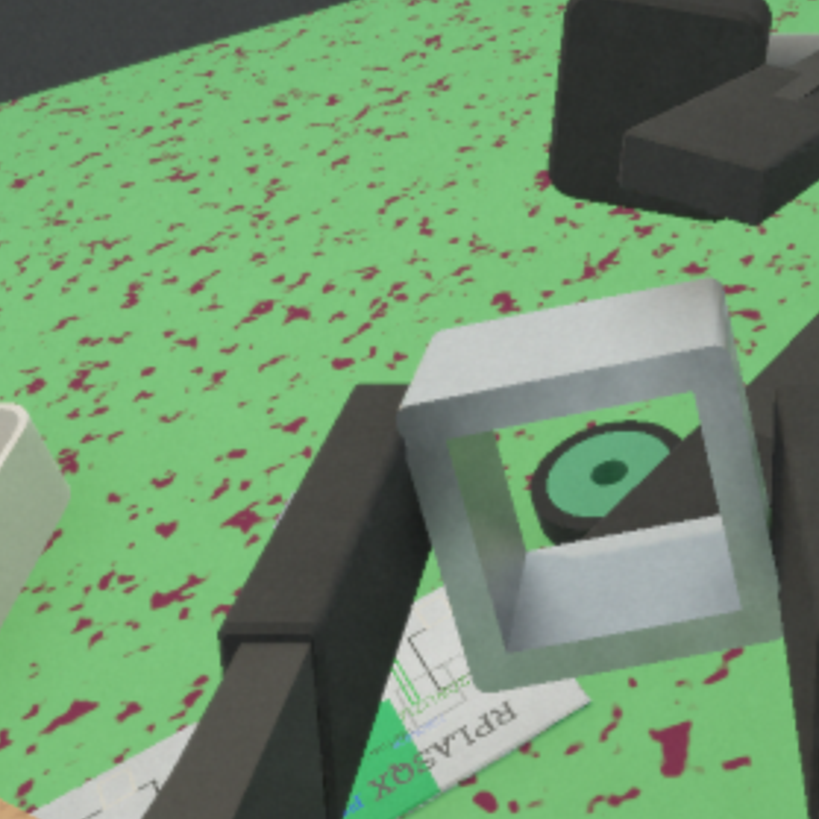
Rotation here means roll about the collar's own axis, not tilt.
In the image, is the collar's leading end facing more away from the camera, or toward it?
away
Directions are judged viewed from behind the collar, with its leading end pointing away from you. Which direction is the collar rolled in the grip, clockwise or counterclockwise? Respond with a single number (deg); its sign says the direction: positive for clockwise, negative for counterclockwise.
-12
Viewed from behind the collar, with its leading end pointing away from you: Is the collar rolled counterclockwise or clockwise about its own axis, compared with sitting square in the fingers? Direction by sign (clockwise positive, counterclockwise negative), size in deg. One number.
-12
